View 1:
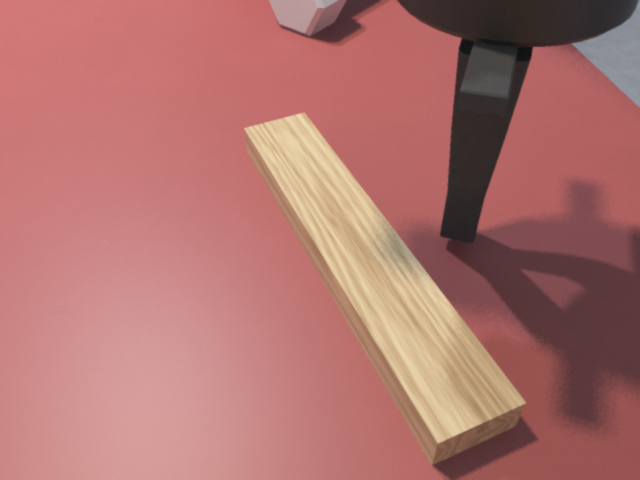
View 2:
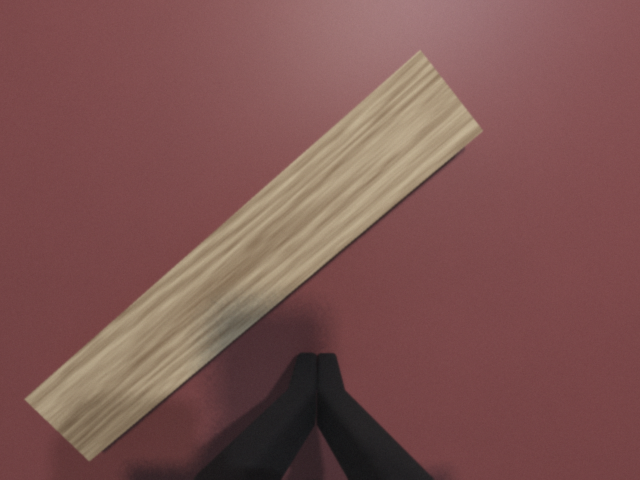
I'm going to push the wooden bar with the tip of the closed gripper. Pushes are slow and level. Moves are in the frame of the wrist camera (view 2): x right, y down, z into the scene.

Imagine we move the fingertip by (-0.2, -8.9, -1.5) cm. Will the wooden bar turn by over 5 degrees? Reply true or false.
true

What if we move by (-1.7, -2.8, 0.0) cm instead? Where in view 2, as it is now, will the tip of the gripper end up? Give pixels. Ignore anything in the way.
(272, 296)
